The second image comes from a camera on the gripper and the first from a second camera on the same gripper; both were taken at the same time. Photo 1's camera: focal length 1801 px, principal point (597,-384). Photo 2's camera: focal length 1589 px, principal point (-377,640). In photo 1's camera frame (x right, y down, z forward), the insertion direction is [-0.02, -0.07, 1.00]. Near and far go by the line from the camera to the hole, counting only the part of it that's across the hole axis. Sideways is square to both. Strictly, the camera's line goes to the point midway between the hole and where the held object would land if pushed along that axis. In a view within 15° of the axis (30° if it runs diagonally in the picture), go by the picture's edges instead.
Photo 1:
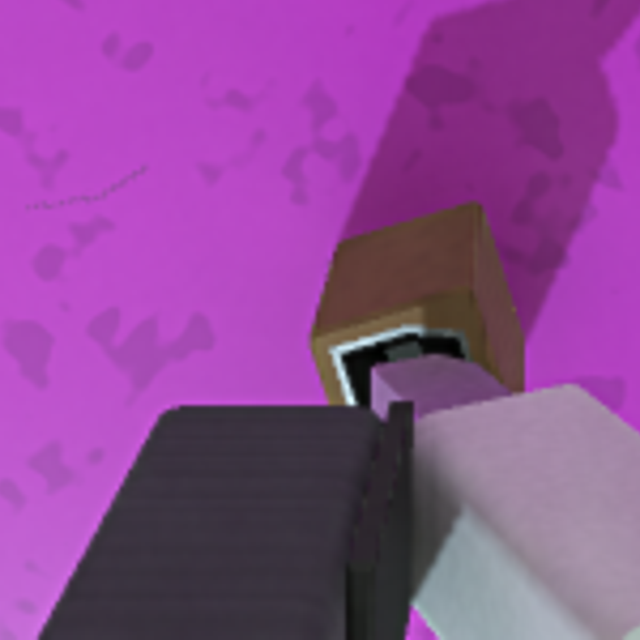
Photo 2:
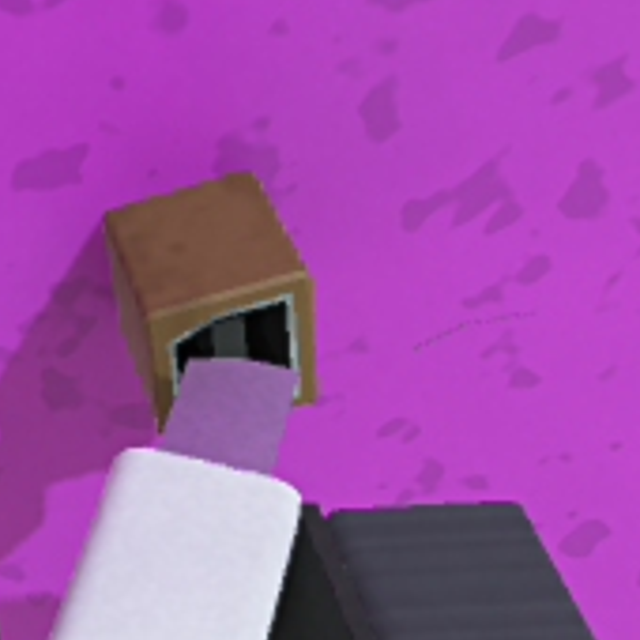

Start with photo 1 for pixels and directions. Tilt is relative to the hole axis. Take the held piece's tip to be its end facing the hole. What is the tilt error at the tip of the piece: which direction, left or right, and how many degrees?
Left, 23°

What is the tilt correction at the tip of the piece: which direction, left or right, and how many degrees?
Right, 23°

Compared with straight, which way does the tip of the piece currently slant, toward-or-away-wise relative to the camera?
Away from the camera
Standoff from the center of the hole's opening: 3.8 mm
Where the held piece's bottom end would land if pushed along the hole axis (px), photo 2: (219,367)
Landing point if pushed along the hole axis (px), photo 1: (429,388)

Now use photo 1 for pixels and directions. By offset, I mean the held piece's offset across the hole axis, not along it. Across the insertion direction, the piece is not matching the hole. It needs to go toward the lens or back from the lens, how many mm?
Back from the lens, 0.6 mm.

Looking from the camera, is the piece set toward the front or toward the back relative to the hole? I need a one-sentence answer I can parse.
It is set toward the front.

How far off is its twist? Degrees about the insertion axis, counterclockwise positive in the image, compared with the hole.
-17

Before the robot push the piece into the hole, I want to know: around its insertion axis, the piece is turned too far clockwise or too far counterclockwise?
Too far clockwise
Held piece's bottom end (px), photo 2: (233,399)
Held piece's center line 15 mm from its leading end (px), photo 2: (186,547)
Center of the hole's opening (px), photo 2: (233,362)
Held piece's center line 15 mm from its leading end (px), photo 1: (517,511)
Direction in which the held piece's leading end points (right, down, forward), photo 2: [0.41, -0.73, 0.54]
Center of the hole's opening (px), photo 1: (414,395)
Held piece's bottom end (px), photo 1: (424,418)

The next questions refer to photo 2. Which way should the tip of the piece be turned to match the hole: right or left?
Left
